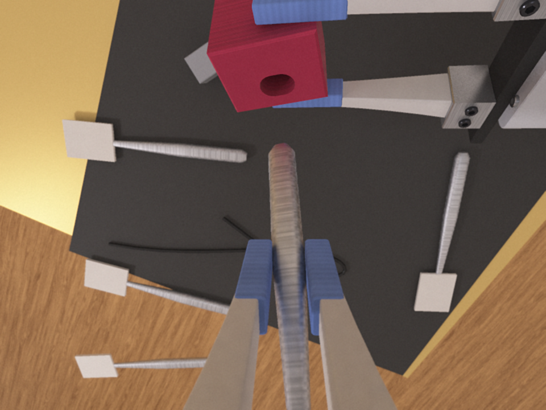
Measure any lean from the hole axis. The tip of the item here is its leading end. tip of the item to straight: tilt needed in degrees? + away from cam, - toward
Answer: -7°
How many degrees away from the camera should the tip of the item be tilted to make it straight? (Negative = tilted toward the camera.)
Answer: -7°
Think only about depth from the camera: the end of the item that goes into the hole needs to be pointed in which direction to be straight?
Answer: Toward the camera
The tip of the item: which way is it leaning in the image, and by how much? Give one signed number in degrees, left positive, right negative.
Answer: 3°
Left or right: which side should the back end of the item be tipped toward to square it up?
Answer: Left
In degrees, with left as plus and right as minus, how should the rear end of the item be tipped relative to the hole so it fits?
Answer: +3°
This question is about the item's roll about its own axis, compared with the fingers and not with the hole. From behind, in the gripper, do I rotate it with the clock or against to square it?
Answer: with
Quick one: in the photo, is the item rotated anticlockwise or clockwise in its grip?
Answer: It's rotated anticlockwise in its grip.
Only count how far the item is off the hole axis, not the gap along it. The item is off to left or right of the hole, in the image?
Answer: Right
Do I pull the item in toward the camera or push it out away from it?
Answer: Pull it in toward the camera, 7.4 mm.
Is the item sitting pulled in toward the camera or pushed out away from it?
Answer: Pushed out away from the camera, 7.4 mm.
